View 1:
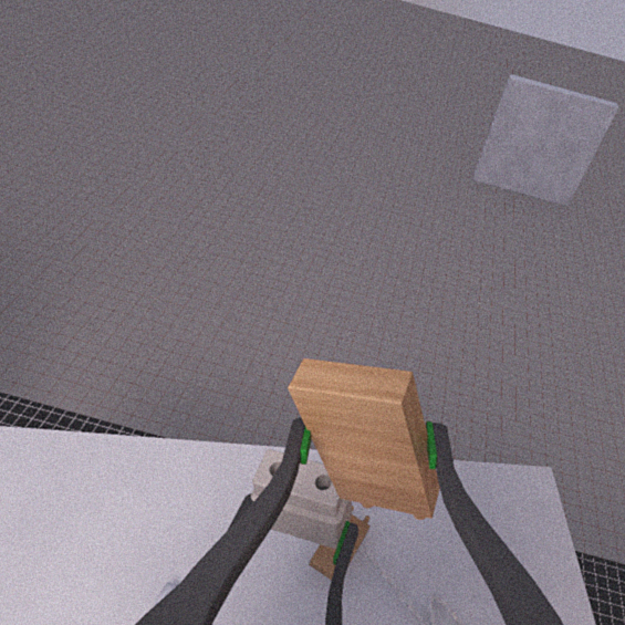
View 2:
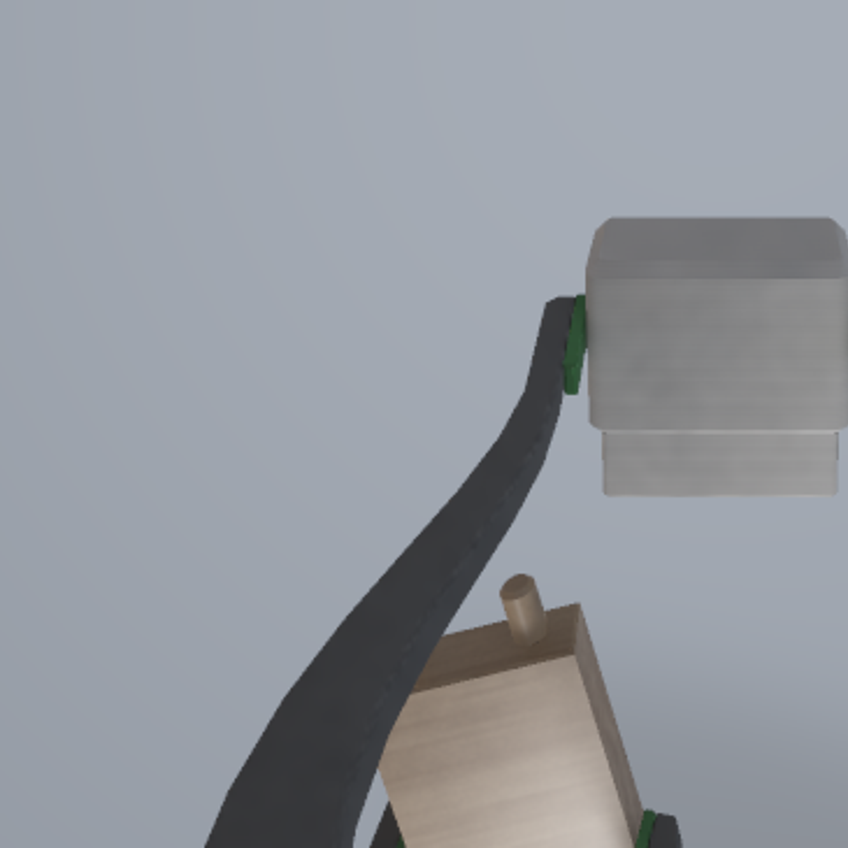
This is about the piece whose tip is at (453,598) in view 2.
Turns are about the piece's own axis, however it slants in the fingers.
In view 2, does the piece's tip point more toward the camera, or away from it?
toward

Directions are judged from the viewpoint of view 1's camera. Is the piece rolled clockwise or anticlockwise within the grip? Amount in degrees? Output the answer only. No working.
clockwise, 17°

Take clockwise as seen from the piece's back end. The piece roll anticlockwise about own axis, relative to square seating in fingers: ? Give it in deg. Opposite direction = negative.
-17

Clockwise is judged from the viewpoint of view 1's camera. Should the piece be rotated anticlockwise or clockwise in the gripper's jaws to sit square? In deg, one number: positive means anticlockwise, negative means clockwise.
+17
